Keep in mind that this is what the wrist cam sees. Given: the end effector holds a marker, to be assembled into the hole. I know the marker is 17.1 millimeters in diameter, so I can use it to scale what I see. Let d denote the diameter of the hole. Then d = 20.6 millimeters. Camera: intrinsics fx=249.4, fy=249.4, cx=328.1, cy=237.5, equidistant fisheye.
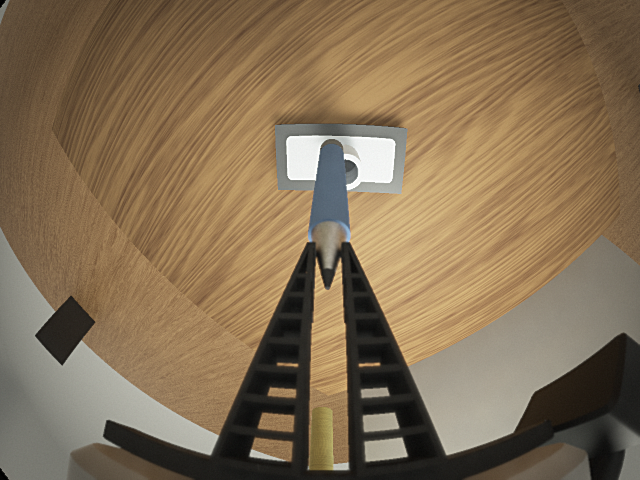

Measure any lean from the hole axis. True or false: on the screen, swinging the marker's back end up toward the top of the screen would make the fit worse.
False
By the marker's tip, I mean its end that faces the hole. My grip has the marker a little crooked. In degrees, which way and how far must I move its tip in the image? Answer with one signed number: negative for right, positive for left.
-1.7°
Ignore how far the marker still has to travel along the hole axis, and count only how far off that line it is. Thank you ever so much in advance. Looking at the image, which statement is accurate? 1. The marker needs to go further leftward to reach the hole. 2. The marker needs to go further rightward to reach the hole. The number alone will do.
2
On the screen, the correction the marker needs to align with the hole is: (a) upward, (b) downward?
(b) downward
